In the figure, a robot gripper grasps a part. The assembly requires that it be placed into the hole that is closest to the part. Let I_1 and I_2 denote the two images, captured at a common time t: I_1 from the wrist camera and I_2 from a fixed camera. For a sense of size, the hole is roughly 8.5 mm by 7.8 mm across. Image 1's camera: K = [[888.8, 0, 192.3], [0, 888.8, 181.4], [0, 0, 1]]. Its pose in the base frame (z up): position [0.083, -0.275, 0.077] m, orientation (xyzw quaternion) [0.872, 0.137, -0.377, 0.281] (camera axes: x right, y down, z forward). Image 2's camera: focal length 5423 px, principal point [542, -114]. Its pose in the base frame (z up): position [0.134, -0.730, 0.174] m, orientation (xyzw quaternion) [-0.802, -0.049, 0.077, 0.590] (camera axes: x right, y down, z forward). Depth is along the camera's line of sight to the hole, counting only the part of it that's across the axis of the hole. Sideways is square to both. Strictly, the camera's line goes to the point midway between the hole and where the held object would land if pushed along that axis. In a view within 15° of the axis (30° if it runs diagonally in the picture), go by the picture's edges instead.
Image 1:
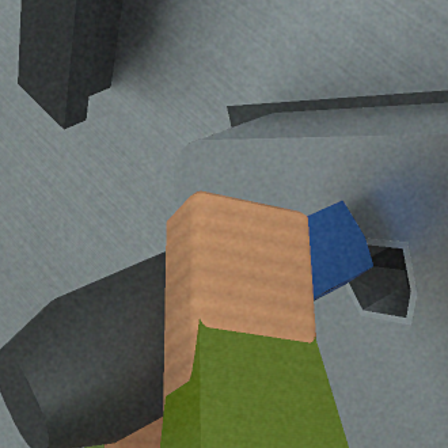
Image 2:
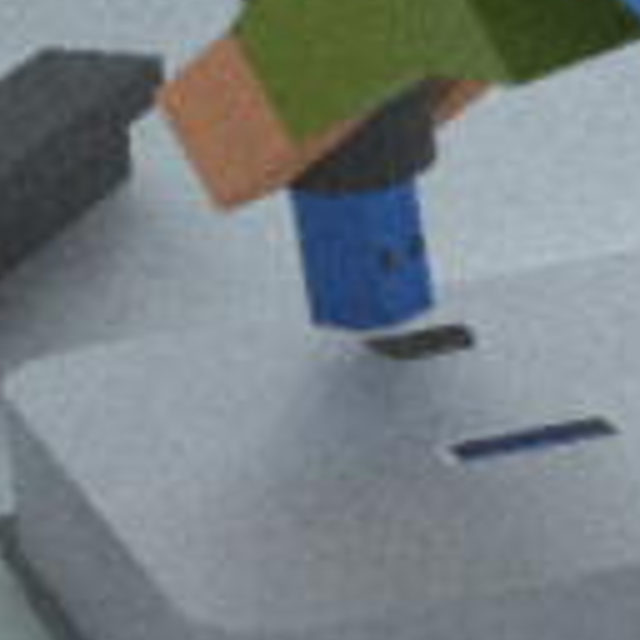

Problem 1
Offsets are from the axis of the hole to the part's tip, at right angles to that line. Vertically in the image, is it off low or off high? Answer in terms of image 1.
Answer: High
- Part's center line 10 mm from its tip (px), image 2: [359, 196]
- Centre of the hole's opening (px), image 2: [424, 343]
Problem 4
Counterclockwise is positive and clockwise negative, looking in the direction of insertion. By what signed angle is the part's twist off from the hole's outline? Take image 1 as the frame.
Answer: +30°
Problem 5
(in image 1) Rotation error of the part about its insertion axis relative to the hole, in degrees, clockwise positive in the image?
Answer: -30
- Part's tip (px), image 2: [379, 315]
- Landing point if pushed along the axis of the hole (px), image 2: [381, 335]
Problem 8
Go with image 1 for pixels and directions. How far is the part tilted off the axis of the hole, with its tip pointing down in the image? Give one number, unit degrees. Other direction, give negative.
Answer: 1
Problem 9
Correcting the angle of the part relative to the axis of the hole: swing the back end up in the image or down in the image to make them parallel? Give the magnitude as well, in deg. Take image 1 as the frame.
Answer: 1 deg down
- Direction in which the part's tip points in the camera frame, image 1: [0.79, -0.30, 0.53]
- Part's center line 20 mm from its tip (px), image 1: [192, 317]
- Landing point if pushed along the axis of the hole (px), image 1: [352, 239]
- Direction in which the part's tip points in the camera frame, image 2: [0.15, 0.96, 0.23]
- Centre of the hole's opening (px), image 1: [377, 279]
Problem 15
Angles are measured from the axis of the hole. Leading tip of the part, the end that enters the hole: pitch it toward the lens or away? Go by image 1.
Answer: Away
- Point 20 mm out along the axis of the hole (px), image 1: [239, 358]
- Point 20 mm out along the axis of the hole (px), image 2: [399, 100]
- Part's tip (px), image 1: [342, 244]
